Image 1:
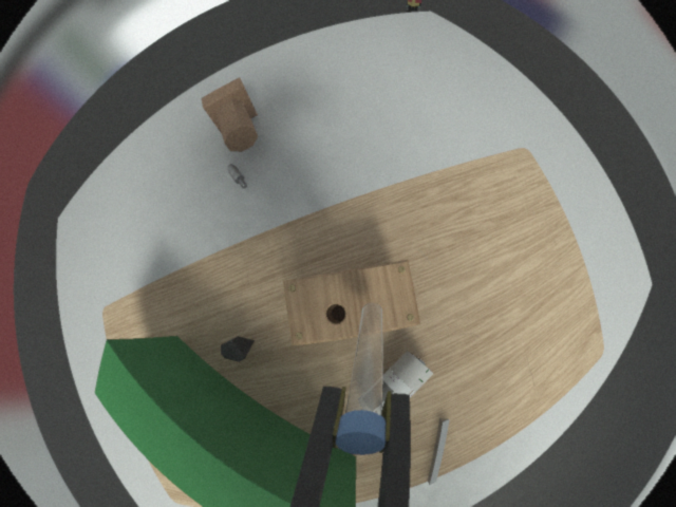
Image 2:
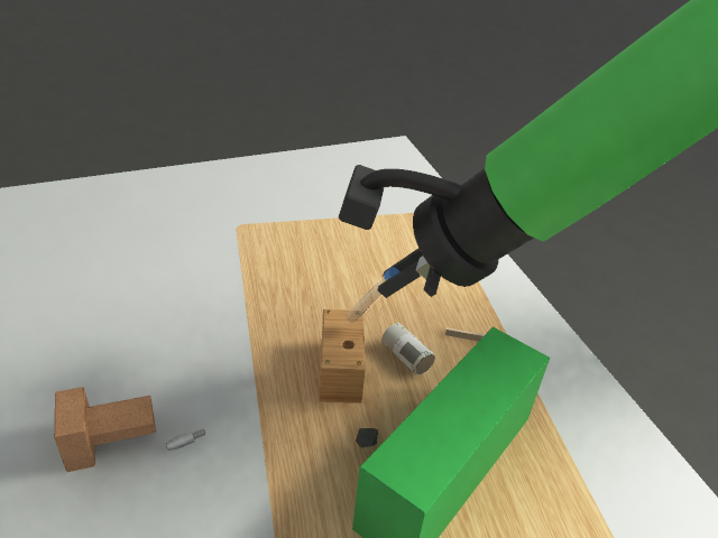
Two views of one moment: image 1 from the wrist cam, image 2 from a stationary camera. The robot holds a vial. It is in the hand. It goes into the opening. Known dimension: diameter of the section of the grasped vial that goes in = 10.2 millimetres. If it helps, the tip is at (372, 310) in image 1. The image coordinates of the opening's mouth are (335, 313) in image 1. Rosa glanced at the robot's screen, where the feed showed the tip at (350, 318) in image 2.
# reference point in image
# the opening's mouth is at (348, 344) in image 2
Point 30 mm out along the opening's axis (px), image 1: (330, 315)
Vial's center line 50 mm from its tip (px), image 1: (366, 382)
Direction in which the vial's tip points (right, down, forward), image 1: [0.16, -0.25, 0.95]
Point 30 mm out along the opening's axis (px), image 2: (350, 320)
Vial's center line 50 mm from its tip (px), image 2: (379, 288)
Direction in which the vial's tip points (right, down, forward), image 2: [-0.51, 0.55, 0.66]
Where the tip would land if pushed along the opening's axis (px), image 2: (349, 329)
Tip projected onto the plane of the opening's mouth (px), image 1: (370, 310)
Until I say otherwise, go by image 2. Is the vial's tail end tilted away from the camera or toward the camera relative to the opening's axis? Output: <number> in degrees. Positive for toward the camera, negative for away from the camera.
9
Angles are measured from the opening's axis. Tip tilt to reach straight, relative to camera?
9° toward the camera.
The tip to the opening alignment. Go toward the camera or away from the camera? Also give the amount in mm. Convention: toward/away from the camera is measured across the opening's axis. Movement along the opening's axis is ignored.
Toward, 19 mm
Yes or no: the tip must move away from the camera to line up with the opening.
No
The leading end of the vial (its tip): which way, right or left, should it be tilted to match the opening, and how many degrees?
Right, 27°
